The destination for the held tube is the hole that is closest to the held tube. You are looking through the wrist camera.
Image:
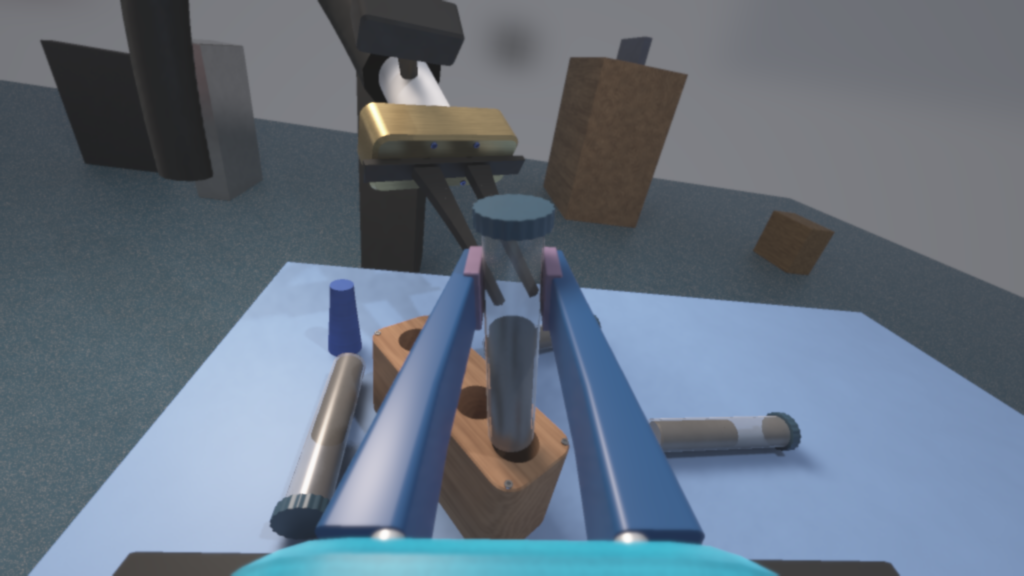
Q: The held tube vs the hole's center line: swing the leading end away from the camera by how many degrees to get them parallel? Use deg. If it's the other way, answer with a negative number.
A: -3
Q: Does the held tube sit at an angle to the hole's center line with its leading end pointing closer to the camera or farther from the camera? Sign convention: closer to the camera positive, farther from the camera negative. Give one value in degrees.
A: -3
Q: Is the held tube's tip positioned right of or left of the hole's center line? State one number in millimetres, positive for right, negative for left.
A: -3.3
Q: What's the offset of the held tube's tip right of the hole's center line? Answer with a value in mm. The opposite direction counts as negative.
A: -3.3
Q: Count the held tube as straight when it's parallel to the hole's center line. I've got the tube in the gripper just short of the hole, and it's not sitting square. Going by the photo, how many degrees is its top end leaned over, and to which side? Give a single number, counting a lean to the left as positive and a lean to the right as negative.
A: 9°
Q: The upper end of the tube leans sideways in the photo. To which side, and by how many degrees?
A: Left, 9°
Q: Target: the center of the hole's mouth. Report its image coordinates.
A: [515, 441]
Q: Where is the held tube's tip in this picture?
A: [510, 433]
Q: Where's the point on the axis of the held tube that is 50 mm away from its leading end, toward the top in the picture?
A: [511, 359]
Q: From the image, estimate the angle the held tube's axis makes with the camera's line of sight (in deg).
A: 39°
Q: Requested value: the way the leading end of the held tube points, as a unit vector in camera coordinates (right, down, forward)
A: [-0.01, 0.86, 0.50]
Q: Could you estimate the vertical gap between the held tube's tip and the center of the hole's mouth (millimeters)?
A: 6.1 mm
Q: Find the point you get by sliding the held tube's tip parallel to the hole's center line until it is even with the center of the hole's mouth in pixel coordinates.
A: [509, 441]
